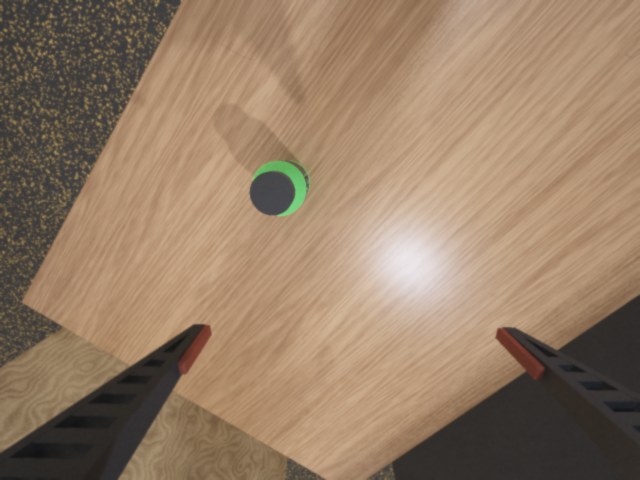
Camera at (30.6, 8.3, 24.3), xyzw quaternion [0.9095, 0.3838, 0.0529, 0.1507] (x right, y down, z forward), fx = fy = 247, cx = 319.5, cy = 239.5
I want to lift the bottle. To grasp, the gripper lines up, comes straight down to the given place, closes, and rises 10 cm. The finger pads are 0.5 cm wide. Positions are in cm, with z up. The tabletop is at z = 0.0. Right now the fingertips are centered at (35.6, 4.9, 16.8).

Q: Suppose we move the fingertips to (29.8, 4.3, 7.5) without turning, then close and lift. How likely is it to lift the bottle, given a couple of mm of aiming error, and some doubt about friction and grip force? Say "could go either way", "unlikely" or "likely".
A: likely

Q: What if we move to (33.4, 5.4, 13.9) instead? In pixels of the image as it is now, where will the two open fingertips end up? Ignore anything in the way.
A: (208, 252) and (436, 253)

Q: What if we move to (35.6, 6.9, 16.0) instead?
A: (253, 284) and (528, 285)

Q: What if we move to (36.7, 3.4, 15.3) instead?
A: (226, 341) and (458, 343)

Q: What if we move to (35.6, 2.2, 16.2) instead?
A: (178, 356) and (428, 359)

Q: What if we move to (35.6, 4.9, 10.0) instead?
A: (258, 258) and (423, 259)

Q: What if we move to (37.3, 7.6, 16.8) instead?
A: (296, 315) and (590, 317)

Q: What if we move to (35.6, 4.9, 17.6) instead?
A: (201, 344) and (511, 348)
